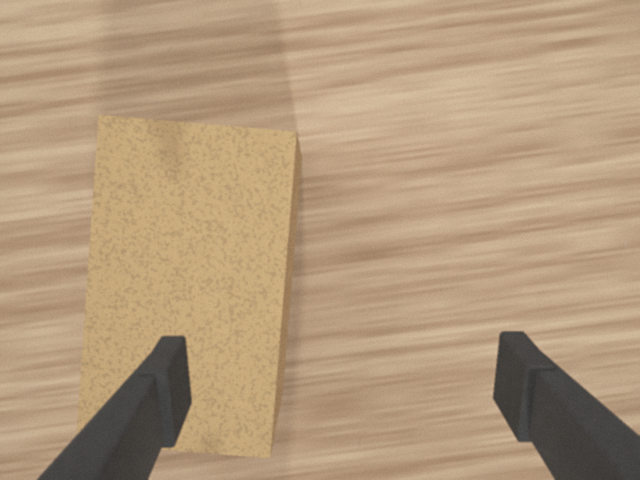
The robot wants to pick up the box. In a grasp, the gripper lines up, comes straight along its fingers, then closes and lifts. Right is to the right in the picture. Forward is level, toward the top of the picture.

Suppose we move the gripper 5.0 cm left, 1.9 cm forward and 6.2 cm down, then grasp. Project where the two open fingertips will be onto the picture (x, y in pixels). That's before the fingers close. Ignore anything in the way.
(99, 272) and (305, 270)

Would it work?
Yes

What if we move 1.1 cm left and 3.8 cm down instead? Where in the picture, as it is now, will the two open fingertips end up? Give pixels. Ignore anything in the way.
(184, 336) and (420, 333)
